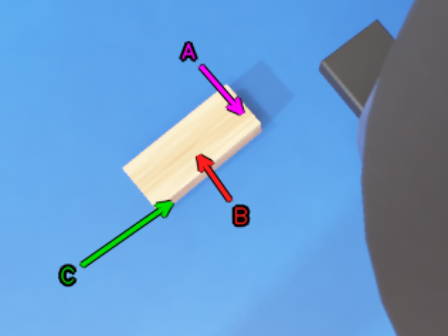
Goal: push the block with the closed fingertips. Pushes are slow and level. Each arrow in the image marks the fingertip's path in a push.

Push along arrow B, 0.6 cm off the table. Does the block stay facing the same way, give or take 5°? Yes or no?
Yes

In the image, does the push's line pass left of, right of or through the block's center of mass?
Through it

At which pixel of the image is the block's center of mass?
[194, 149]

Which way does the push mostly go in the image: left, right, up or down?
up

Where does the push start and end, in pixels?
From [229, 199] to [199, 157]
